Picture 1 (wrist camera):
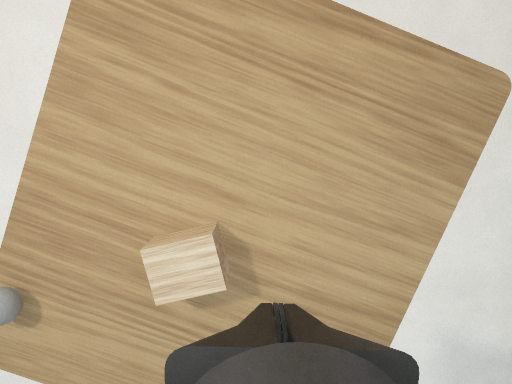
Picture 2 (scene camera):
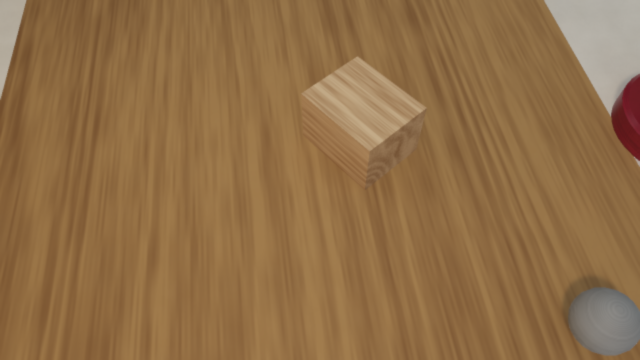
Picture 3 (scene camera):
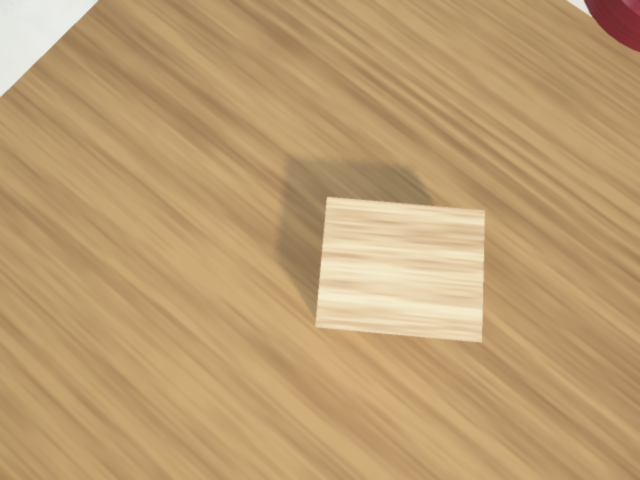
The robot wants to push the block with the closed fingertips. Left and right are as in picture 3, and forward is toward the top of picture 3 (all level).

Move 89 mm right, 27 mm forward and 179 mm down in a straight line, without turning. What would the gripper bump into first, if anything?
The block
